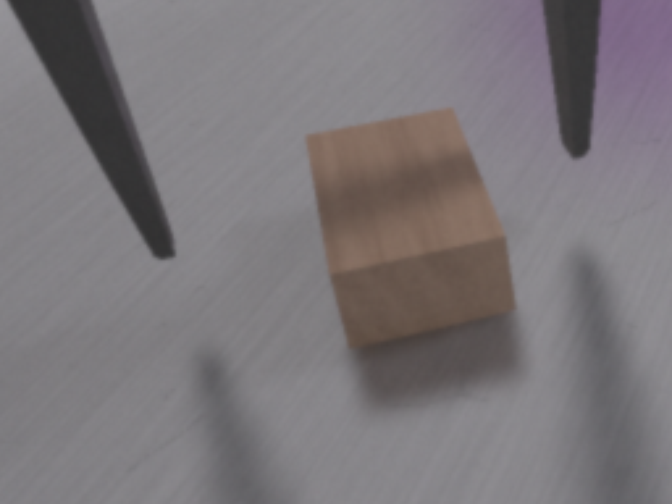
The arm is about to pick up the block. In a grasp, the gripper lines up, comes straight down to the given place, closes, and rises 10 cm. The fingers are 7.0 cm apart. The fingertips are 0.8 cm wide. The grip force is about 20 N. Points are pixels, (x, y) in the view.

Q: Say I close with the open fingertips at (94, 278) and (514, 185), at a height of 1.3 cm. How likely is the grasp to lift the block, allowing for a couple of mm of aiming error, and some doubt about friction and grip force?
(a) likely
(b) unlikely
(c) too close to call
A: c
